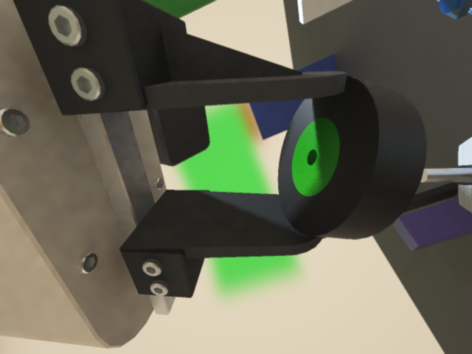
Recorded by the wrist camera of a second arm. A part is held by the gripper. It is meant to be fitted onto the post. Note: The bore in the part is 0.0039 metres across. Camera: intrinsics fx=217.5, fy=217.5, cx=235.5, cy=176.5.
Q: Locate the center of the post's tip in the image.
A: (422, 175)

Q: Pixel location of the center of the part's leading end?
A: (349, 164)

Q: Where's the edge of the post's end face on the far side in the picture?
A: (417, 175)

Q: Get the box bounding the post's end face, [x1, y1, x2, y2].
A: [417, 168, 427, 182]

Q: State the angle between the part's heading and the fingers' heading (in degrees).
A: 24°

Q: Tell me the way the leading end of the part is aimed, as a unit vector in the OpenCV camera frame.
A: [0.96, 0.15, 0.24]

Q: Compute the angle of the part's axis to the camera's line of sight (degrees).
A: 50°

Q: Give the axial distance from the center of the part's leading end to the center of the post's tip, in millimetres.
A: 17.3 mm

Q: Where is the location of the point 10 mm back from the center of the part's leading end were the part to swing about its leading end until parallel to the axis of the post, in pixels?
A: (307, 165)

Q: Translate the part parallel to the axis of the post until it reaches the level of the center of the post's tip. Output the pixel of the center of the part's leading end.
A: (427, 163)

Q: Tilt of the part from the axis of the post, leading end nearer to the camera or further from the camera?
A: Further

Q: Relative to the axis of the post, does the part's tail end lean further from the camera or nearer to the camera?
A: Nearer

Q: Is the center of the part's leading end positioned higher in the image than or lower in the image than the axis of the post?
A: Higher

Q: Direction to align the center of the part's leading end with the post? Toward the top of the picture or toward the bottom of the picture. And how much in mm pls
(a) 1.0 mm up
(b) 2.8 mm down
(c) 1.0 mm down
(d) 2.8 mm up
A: b

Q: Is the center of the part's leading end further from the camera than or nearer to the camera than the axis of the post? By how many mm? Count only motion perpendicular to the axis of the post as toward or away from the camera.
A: Nearer, 1.7 mm

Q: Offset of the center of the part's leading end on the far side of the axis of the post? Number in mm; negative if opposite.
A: -1.7

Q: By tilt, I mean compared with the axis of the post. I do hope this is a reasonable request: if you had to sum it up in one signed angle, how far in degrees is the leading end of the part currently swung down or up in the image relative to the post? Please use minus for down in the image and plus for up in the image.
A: -9°

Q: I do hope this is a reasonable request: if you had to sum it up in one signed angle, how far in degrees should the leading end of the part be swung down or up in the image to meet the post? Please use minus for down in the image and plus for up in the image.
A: +9°
